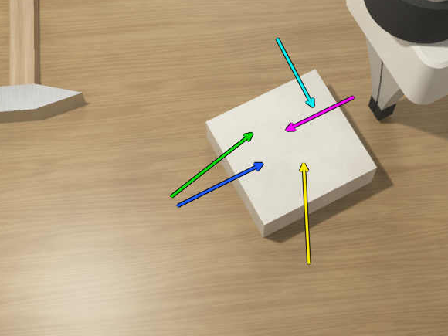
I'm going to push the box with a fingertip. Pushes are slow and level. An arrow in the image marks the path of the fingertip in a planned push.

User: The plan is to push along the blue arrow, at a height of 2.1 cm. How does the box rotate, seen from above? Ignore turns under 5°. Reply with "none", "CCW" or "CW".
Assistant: none
